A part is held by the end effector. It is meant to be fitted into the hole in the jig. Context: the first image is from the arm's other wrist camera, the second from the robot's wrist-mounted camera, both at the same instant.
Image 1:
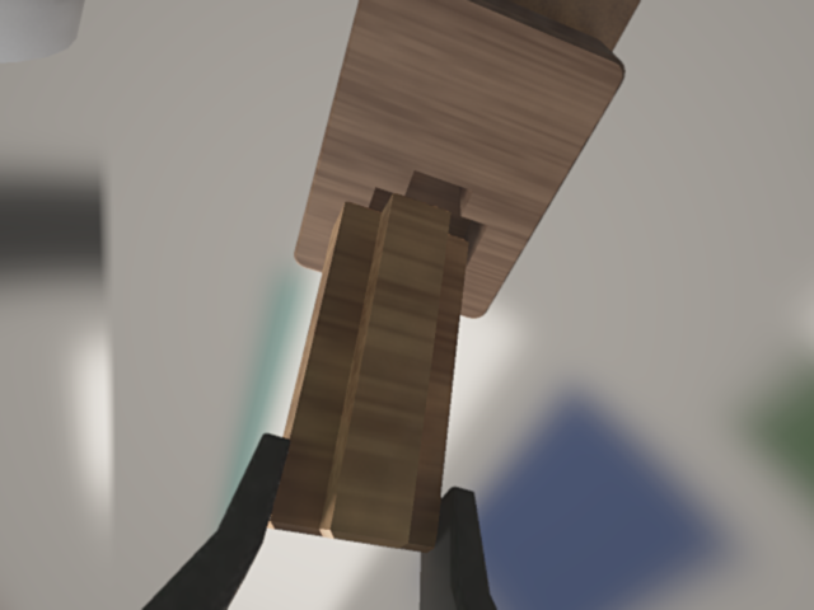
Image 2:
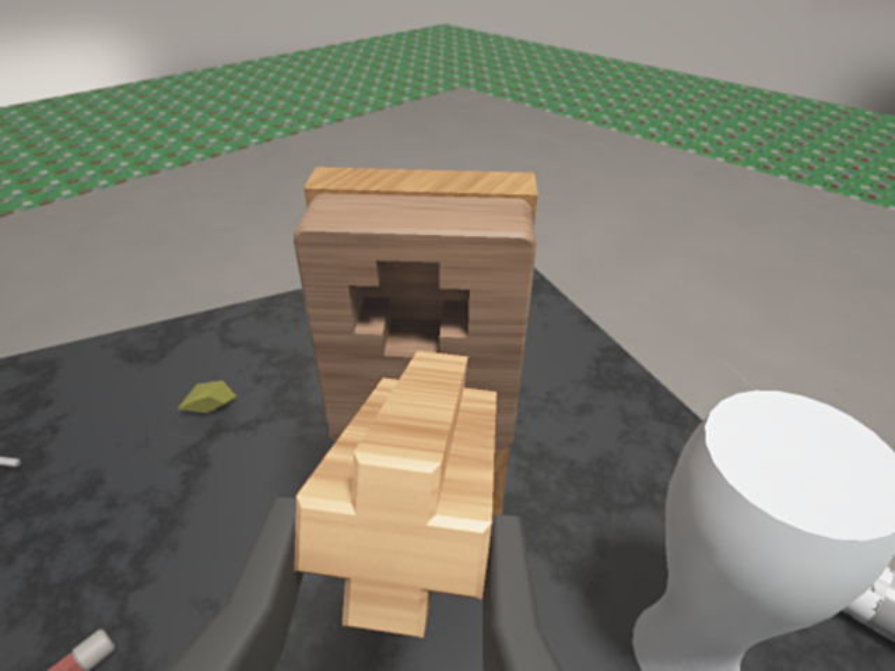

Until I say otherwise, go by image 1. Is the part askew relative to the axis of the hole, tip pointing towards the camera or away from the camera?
Towards
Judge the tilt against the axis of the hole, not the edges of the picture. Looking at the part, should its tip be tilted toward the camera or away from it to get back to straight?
away
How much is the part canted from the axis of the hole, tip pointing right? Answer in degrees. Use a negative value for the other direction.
4
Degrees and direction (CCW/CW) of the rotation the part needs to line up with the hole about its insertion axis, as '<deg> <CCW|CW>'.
3 CCW
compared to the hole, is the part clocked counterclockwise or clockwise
clockwise
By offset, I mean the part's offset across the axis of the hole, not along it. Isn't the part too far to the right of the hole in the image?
No
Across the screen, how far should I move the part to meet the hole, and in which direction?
6 mm to the right
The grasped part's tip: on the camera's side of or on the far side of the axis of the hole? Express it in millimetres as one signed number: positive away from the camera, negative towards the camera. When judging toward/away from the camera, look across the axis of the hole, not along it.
-15
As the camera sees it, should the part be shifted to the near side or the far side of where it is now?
the far side
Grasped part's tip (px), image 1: x=400, y=231
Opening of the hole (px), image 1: x=422, y=231
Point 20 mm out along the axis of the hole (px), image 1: x=420, y=269
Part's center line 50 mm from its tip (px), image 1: x=363, y=438
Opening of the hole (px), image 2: x=410, y=312
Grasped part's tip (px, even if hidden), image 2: x=437, y=407
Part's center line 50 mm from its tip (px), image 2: x=407, y=494
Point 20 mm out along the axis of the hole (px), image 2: x=402, y=356
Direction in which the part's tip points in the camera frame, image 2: [0.09, -0.20, 0.97]
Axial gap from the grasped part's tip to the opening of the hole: 26 mm
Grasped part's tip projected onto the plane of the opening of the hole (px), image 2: x=442, y=346
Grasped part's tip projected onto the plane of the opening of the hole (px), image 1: x=405, y=184
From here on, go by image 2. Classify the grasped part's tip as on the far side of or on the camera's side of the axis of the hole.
Far side
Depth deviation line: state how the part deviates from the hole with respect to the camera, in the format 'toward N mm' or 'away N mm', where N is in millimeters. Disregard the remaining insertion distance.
away 11 mm
